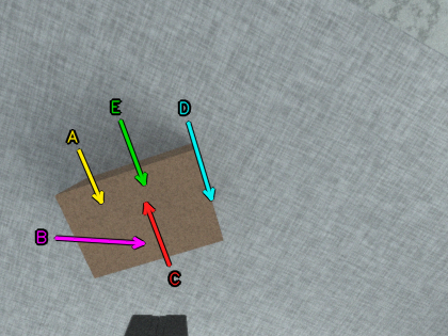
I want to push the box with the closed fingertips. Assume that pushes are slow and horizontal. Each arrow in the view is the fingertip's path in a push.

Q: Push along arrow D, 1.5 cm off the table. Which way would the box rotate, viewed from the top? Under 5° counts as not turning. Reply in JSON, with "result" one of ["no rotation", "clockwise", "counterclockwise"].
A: {"result": "clockwise"}
